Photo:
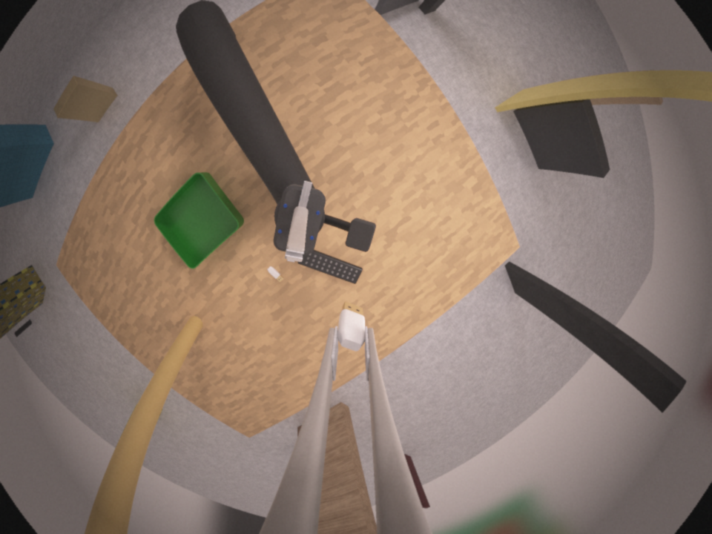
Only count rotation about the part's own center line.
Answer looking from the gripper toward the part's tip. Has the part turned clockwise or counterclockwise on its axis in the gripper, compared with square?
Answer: Clockwise
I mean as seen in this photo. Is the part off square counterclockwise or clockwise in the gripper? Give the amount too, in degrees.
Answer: Clockwise, 24 degrees
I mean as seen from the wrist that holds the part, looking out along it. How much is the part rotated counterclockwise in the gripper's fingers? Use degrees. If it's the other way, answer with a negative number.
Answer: -24
